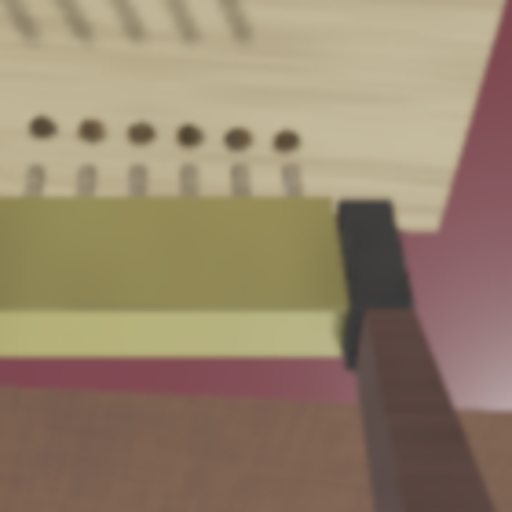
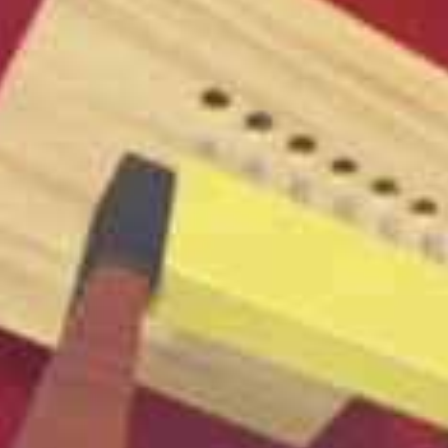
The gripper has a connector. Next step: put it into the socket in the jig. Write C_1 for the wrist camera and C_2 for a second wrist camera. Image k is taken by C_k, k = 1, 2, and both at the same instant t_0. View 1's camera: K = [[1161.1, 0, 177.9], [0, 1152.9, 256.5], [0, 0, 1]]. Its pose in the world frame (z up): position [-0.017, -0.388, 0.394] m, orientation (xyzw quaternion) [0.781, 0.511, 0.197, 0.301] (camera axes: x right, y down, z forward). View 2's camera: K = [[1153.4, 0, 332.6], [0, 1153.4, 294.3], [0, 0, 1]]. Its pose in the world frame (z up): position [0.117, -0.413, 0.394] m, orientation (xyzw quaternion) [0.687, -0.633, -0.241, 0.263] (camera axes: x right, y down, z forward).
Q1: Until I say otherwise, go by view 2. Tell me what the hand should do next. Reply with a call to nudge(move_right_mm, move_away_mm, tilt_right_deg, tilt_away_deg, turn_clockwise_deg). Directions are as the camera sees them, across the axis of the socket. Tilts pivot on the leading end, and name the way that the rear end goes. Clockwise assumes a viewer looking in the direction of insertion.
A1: nudge(0.0, 0.0, 0, 0, 4)
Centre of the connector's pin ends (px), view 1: (163, 170)
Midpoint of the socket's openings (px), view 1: (164, 135)
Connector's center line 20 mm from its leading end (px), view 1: (161, 311)
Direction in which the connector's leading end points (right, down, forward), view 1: [0.00, -0.67, 0.74]
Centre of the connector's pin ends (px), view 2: (322, 194)
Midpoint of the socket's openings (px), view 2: (323, 160)
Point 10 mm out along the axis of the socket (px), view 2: (322, 219)
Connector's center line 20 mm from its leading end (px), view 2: (322, 332)
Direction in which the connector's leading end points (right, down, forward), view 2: [0.00, -0.66, 0.75]
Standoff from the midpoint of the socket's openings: 6 mm
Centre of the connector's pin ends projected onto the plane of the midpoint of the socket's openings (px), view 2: (323, 159)
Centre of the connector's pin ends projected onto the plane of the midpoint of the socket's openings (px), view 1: (164, 135)
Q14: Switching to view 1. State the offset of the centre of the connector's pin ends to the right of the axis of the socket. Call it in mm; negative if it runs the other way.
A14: 0
